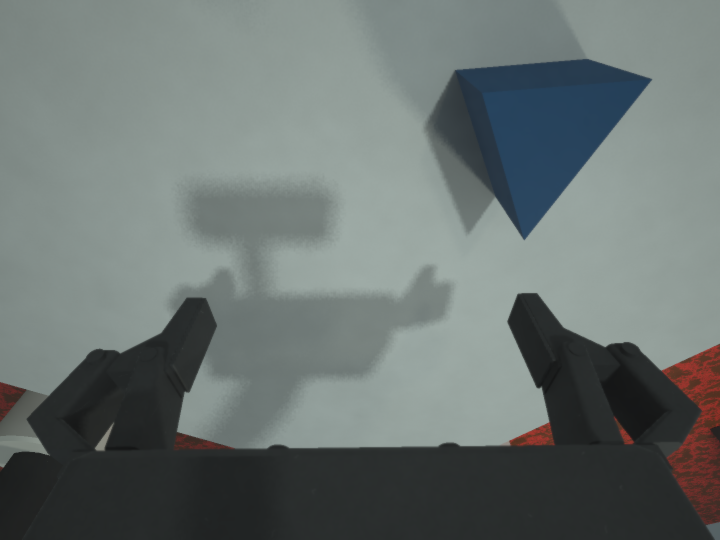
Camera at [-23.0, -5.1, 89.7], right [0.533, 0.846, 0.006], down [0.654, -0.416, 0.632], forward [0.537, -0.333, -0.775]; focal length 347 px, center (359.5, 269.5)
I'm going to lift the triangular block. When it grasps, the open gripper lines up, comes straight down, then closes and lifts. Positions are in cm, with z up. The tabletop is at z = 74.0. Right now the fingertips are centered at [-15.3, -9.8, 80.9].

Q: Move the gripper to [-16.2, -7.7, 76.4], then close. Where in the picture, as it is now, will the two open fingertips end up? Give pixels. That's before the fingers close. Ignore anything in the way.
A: [264, 203] and [517, 200]

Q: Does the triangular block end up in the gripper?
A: No

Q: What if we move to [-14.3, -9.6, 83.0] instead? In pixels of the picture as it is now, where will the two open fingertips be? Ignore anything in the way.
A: [217, 373] and [548, 369]

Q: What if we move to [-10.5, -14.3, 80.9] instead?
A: [221, 406] and [446, 403]
